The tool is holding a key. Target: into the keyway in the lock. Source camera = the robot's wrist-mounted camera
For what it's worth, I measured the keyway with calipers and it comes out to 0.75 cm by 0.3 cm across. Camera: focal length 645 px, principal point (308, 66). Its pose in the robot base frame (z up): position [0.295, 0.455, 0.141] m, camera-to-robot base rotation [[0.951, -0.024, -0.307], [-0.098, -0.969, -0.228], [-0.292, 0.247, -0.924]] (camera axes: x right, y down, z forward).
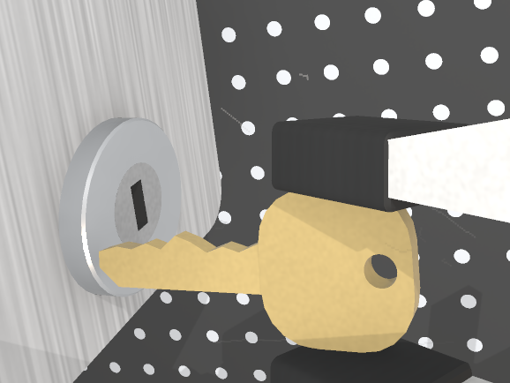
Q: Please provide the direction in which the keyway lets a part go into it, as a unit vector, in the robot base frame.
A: [-1.00, 0.00, 0.00]

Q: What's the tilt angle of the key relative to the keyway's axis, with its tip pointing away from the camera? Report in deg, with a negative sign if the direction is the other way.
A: 1.8

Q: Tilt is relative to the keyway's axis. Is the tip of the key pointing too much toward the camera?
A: No

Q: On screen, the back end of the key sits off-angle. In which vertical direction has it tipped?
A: Up

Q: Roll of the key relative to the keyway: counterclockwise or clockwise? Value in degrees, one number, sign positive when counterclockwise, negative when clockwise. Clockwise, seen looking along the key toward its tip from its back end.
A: -14.6

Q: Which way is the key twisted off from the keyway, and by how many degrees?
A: Clockwise, 14.6°

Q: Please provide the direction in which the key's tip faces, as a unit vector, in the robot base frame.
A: [-1.00, -0.05, -0.01]

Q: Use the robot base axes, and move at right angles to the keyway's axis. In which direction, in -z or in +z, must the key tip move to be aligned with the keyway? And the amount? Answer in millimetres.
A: 12.1 mm -z

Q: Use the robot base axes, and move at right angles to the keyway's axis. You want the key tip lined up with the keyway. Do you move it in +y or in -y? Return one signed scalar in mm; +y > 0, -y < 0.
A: 1.9

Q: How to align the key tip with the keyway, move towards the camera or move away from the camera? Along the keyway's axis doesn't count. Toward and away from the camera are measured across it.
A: Away

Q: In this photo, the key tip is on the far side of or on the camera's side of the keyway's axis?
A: Camera's side

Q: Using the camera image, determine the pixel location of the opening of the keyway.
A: (139, 205)

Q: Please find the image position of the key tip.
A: (105, 256)

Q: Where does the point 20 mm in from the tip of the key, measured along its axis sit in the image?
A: (234, 261)

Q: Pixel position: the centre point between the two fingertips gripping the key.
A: (317, 259)

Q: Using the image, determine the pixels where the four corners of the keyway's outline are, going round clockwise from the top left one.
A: (130, 186), (140, 178), (148, 222), (137, 231)

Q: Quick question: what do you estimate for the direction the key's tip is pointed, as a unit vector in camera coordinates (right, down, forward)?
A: [-0.94, 0.07, 0.33]

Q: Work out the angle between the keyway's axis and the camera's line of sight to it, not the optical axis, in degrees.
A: 57.8

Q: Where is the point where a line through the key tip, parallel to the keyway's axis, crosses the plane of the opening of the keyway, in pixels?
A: (95, 255)

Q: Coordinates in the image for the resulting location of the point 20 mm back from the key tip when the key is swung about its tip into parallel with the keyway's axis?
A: (236, 266)
